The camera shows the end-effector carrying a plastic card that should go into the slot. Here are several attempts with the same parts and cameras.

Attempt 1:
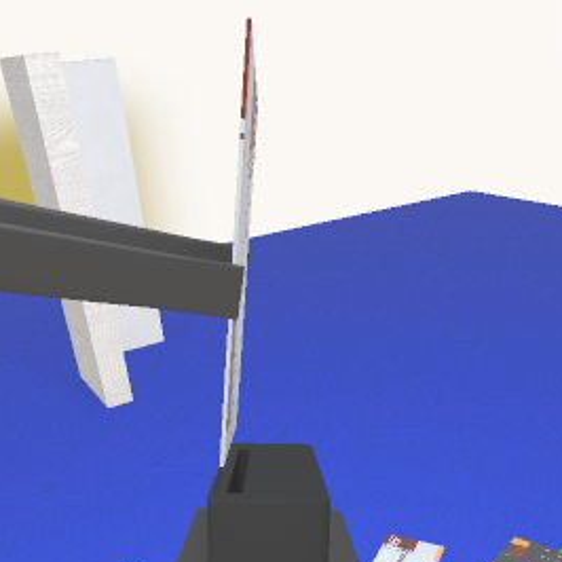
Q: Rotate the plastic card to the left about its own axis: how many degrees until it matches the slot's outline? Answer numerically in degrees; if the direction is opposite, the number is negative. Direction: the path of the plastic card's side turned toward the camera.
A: 0
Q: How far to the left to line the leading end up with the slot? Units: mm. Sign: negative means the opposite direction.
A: -3
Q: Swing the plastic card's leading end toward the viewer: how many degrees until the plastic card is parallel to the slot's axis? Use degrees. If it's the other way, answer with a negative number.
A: 2
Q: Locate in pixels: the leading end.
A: (229, 443)
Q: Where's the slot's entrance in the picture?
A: (240, 467)
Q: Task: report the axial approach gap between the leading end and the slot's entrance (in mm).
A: 5

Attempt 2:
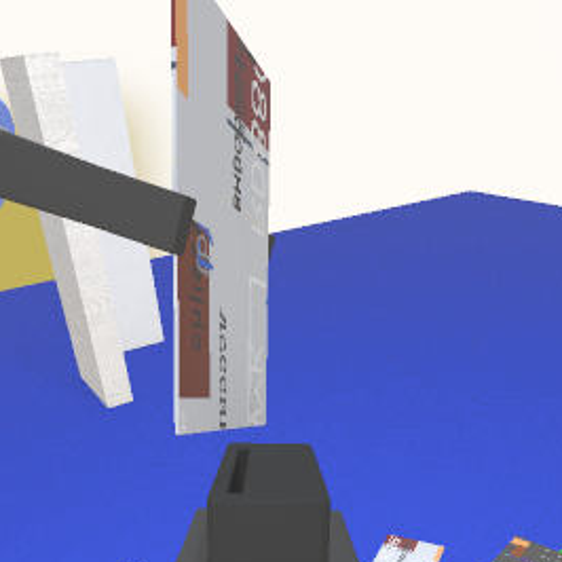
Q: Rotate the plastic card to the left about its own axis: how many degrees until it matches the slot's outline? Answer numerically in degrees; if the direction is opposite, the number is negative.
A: -18
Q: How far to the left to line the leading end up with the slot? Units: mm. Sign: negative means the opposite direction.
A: -3
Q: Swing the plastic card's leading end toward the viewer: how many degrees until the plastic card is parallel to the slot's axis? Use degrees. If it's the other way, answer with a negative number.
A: -5
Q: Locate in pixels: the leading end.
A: (227, 429)
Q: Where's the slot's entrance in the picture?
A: (240, 467)
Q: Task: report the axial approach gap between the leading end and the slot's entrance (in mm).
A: 11

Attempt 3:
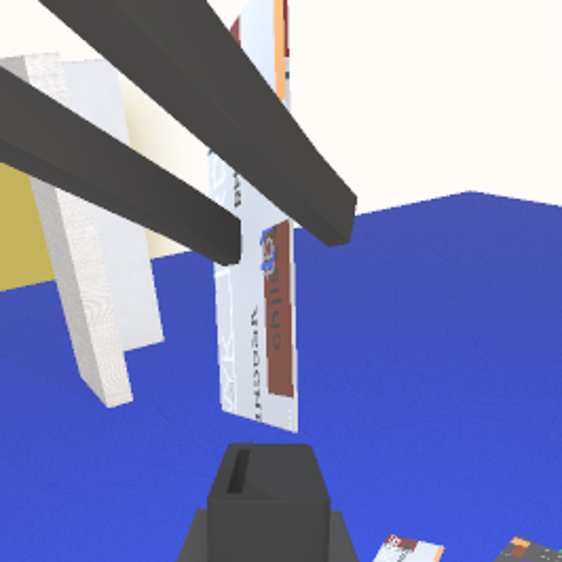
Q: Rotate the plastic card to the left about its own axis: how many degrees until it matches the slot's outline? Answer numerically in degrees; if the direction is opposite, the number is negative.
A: 21
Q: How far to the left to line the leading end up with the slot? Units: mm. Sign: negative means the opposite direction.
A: 3
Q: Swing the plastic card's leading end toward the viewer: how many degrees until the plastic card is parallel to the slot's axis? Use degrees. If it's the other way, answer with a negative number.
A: -1
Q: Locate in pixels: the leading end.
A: (254, 419)
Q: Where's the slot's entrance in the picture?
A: (240, 467)
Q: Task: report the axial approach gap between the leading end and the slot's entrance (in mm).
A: 13

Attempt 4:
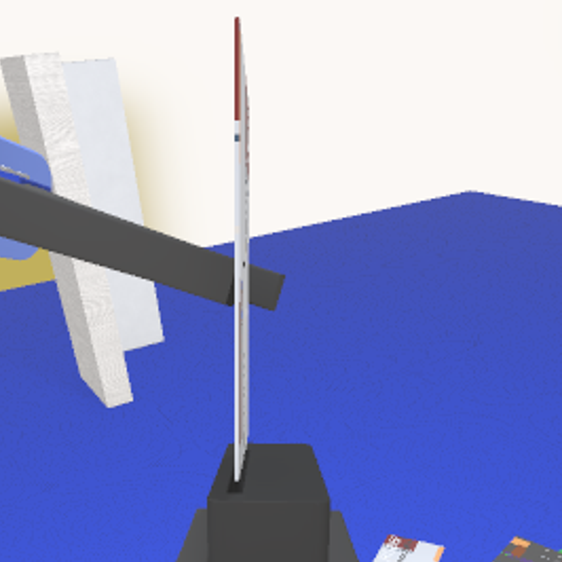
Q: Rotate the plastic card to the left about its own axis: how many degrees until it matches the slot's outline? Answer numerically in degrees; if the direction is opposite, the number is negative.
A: 0
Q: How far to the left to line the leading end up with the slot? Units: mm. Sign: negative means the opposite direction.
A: 0
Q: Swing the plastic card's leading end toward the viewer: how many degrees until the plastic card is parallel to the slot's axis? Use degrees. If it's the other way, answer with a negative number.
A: 0
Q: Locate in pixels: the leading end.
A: (242, 457)
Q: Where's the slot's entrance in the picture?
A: (240, 467)
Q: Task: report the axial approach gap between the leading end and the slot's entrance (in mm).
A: 3

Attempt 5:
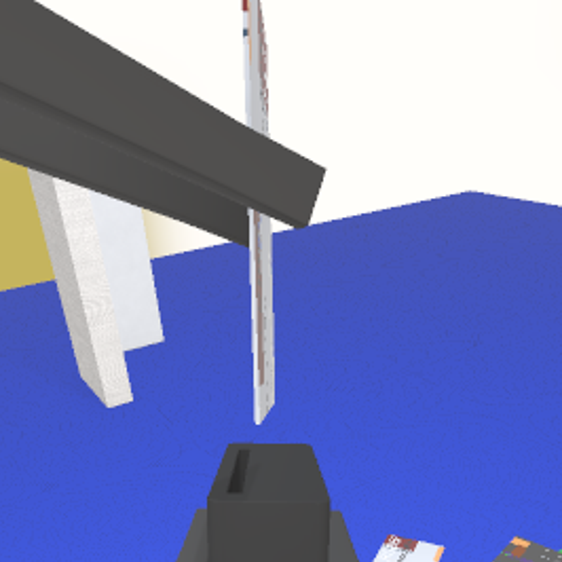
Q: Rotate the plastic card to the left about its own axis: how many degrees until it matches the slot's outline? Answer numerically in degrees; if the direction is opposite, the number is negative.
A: -3
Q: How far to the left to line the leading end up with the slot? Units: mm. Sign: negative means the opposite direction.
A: 6
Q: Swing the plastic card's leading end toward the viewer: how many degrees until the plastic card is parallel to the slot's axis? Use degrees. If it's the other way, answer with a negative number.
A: -2
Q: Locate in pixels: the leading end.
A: (266, 412)
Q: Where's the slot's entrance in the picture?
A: (240, 467)
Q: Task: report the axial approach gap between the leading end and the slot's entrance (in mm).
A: 16

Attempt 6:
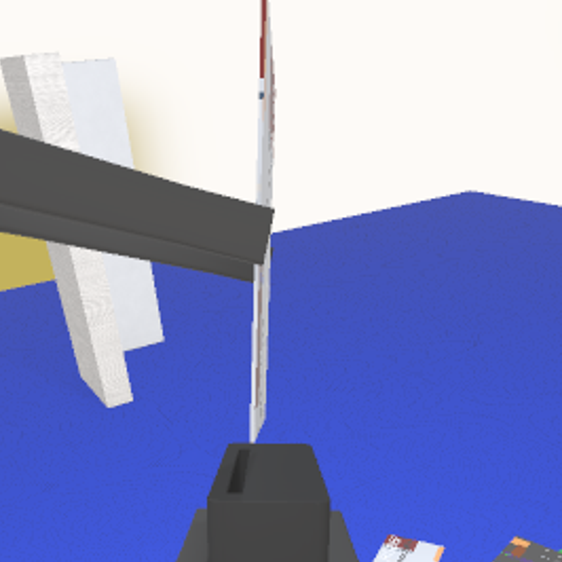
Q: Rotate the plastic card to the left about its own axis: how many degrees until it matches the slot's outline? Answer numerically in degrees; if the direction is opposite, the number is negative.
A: -2
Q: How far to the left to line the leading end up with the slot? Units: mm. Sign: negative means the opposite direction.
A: 5
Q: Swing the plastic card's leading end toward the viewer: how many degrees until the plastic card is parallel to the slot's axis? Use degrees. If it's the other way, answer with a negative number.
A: -2
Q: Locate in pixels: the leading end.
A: (258, 429)
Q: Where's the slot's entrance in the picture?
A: (240, 467)
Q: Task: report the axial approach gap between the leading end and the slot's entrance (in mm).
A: 10

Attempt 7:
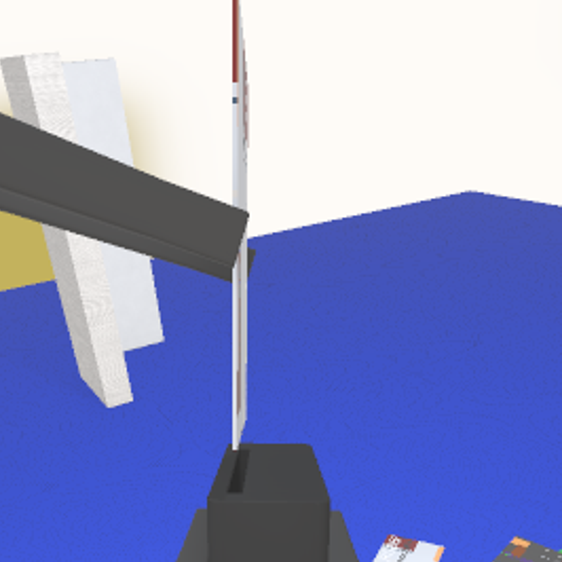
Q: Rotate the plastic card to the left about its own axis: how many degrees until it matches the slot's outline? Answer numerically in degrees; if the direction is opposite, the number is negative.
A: 0
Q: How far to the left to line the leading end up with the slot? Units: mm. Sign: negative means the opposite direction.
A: 0
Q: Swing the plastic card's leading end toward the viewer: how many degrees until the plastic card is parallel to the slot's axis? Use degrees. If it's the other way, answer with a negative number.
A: 0
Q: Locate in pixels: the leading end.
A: (240, 431)
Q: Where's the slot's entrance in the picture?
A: (240, 467)
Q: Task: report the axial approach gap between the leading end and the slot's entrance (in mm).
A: 9
